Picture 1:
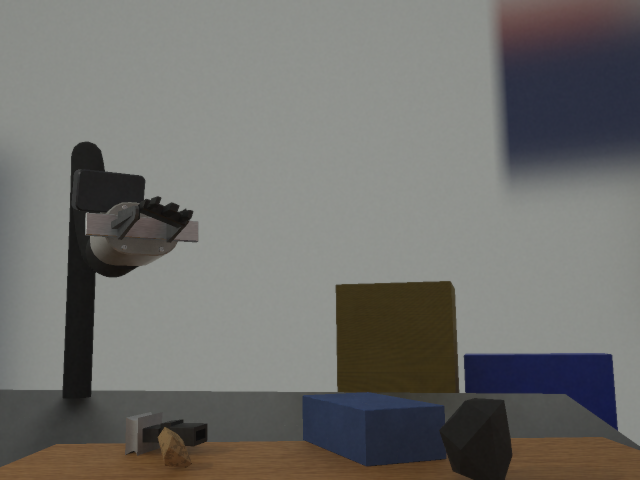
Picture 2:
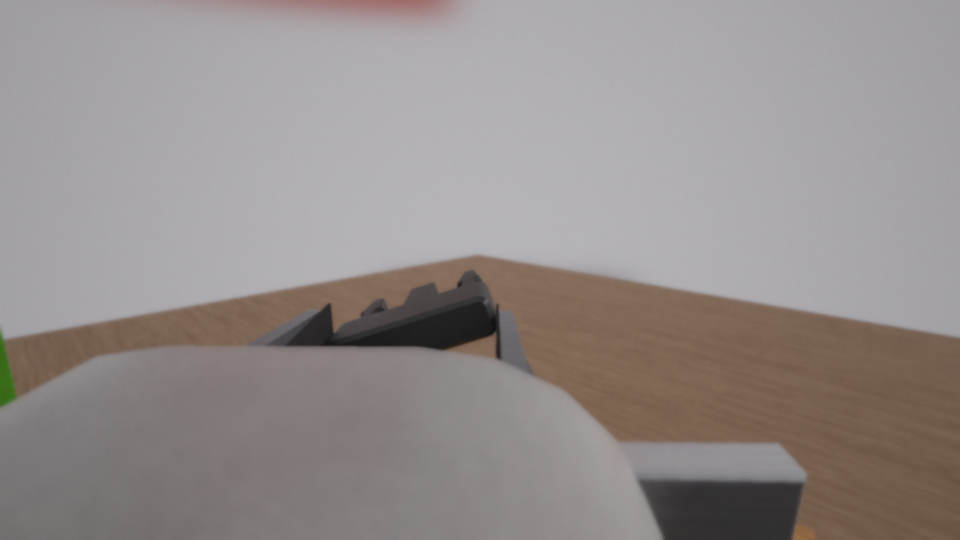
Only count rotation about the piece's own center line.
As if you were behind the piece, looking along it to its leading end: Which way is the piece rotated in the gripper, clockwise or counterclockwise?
counterclockwise
